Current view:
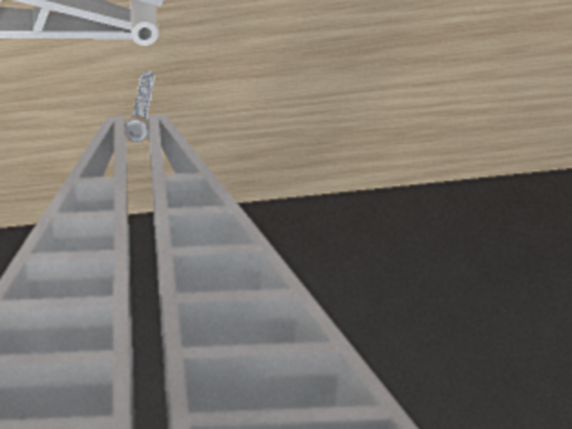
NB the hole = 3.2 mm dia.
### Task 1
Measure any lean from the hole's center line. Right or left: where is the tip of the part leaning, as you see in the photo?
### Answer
right
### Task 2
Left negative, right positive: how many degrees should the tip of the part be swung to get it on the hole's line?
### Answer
-7°
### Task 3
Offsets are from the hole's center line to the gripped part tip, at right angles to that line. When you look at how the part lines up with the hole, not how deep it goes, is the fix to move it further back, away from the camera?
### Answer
No
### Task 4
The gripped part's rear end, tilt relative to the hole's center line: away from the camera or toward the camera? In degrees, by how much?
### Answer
toward, 7°
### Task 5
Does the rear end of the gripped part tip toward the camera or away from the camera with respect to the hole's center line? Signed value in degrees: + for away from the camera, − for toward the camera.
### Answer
-7
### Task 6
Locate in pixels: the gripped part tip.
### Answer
(147, 76)
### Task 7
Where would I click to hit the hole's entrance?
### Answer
(144, 33)
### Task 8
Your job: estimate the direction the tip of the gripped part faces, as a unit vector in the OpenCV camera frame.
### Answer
[0.12, -0.39, 0.91]
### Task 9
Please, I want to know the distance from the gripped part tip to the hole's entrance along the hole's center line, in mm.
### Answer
12.4 mm
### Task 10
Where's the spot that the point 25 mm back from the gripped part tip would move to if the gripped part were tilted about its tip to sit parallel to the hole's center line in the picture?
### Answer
(152, 145)
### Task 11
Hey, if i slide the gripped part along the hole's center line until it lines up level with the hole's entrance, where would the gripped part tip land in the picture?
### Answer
(145, 47)
